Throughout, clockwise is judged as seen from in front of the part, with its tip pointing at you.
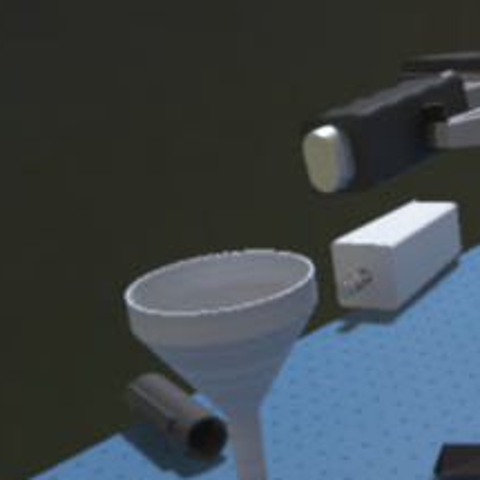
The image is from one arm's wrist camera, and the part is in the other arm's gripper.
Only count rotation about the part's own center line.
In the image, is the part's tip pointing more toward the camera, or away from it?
Toward
